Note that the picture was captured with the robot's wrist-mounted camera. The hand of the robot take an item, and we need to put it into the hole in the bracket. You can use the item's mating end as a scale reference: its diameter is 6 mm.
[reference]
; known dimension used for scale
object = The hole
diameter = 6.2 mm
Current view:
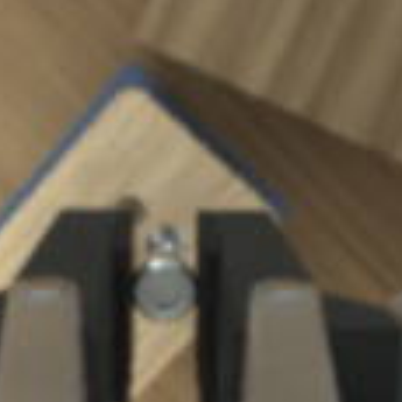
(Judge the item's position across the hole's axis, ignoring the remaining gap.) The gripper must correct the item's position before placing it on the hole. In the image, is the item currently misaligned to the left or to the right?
To the right
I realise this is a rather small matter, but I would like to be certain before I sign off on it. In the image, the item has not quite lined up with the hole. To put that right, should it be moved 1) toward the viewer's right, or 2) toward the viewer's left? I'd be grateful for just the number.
2
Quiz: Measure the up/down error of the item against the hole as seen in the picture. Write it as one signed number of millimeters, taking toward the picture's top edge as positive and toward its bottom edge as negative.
-2.0 mm
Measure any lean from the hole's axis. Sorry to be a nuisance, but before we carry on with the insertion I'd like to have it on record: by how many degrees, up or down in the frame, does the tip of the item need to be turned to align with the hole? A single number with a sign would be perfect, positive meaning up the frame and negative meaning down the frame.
-3.6°
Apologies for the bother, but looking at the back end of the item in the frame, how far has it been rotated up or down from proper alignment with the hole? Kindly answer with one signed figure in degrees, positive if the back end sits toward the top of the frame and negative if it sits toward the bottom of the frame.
-3.6°
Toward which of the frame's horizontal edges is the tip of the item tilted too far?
Toward the top edge
